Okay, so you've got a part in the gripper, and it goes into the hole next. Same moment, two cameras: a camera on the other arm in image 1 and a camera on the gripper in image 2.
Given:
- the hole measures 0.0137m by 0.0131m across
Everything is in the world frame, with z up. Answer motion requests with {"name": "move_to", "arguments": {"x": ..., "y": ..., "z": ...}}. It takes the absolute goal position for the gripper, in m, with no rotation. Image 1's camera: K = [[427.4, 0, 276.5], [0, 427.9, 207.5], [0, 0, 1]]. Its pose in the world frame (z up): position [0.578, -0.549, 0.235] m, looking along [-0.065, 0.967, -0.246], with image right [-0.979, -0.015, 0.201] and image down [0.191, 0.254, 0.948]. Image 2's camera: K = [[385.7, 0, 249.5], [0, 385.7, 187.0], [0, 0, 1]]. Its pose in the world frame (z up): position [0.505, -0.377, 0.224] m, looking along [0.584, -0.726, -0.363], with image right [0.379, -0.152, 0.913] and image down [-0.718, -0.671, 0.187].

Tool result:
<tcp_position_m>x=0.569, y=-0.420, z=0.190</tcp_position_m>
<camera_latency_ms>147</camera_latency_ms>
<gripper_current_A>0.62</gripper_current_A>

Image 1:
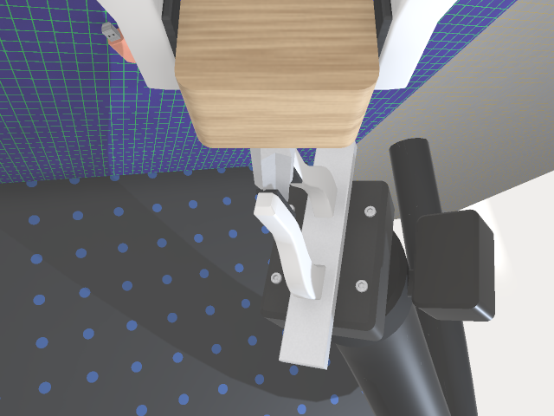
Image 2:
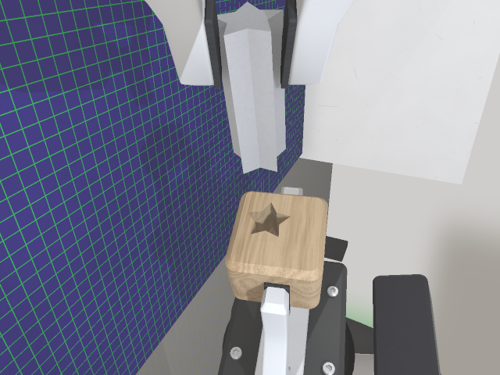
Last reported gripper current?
0.62 A
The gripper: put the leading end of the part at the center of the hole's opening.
{"name": "move_to", "arguments": {"x": 0.571, "y": -0.449, "z": 0.188}}
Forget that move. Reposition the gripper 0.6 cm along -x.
{"name": "move_to", "arguments": {"x": 0.563, "y": -0.420, "z": 0.190}}
